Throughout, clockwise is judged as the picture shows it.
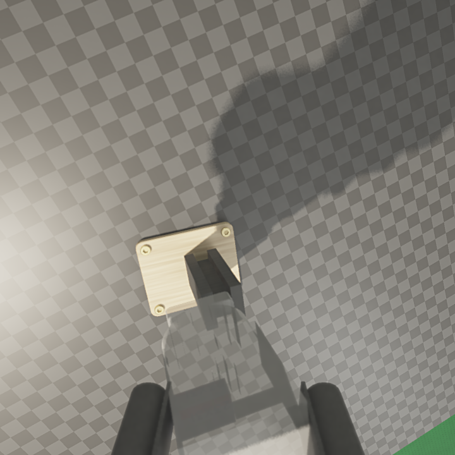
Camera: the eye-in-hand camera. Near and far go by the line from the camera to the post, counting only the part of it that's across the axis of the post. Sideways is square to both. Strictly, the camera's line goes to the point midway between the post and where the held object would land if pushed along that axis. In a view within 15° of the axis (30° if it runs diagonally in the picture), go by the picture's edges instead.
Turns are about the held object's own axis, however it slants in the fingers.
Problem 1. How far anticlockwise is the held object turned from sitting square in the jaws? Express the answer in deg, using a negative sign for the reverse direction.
+9
